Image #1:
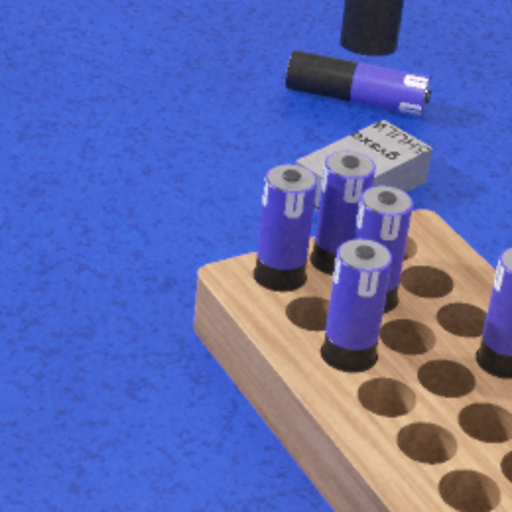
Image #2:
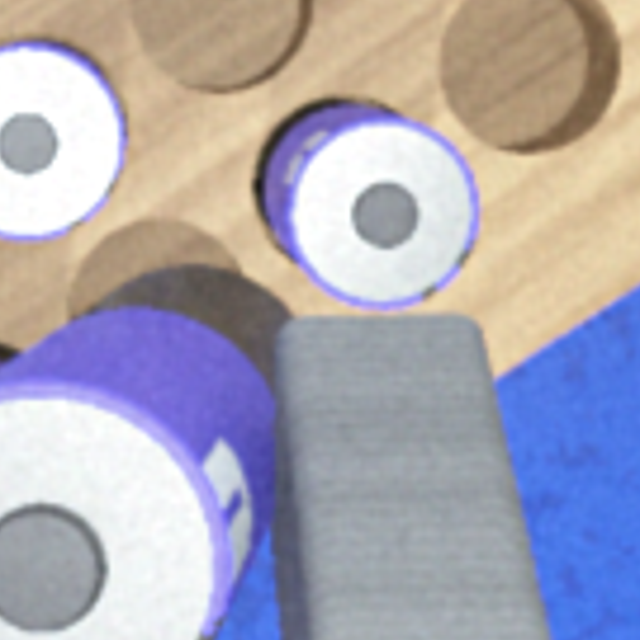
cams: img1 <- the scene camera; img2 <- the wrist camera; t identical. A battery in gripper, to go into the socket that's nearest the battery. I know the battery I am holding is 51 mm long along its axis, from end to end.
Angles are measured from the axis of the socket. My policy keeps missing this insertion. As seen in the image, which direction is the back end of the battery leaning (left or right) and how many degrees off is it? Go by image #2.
Left, 8.7 degrees
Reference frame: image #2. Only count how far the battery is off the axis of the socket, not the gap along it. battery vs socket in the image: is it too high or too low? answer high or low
high
